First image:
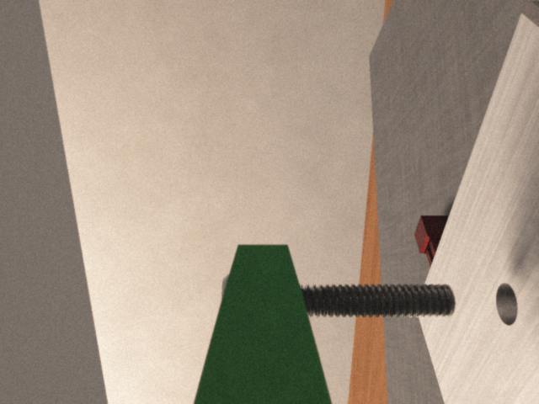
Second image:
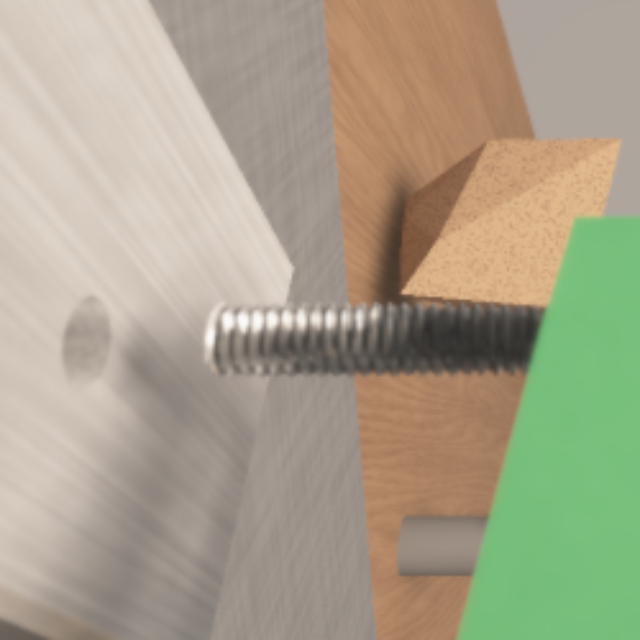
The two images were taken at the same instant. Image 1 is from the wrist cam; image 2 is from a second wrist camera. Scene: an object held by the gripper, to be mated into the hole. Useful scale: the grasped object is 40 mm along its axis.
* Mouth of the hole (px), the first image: (506, 304)
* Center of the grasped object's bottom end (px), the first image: (449, 300)
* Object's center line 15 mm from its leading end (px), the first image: (365, 300)
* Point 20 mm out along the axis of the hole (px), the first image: (394, 304)
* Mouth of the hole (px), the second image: (87, 343)
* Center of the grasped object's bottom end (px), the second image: (218, 339)
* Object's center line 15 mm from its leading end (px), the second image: (403, 339)
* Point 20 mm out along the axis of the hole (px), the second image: (337, 343)
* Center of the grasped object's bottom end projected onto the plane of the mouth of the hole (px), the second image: (91, 339)
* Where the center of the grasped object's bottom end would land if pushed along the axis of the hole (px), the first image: (506, 300)
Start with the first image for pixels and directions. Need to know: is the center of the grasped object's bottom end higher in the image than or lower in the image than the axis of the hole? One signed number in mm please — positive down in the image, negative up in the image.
-0.7
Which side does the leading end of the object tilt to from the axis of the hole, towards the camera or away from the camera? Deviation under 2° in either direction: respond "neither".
neither
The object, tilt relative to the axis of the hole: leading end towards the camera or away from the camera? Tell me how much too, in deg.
0°
